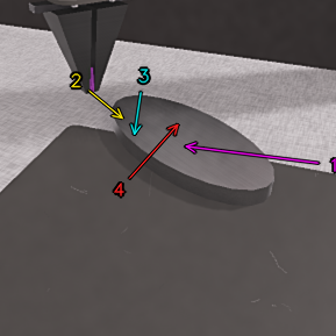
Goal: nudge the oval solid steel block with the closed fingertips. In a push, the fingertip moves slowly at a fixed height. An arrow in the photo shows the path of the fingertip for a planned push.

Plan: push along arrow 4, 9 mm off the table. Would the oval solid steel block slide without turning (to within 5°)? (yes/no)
no
